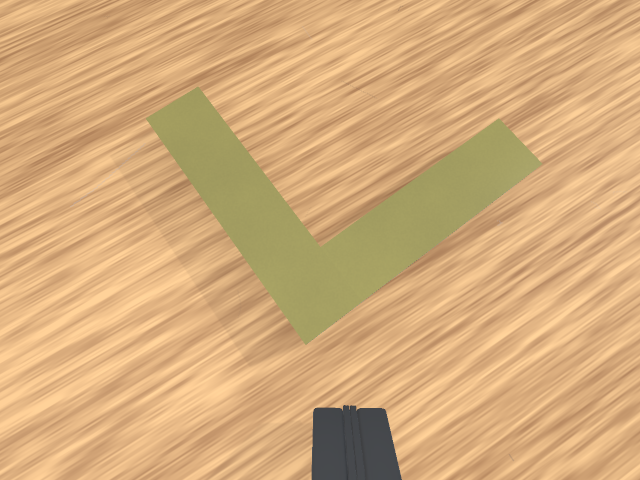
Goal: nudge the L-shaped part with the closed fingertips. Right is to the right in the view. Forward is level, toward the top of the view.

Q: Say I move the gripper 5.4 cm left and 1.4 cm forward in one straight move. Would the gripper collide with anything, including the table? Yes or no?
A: No

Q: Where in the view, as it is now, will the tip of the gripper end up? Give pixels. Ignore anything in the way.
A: (187, 373)

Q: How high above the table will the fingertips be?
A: 1.6 cm

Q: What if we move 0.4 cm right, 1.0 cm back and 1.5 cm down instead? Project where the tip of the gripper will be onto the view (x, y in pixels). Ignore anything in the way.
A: (357, 440)
